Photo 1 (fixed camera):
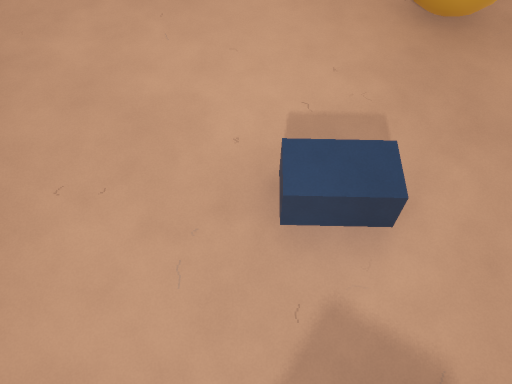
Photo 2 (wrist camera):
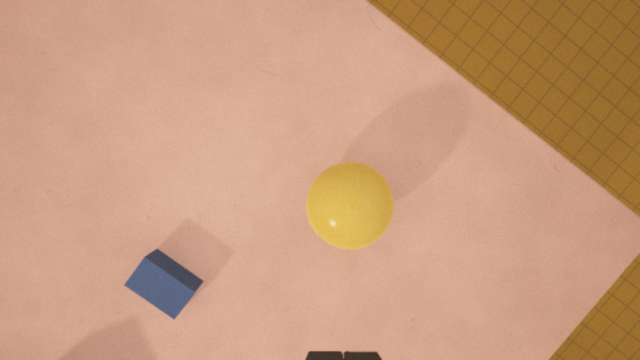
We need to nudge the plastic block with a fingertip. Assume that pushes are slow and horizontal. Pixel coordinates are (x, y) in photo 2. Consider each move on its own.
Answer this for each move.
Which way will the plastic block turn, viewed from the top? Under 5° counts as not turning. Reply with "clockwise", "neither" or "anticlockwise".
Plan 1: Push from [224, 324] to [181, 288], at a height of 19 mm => anticlockwise
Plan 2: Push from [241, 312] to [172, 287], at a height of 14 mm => neither
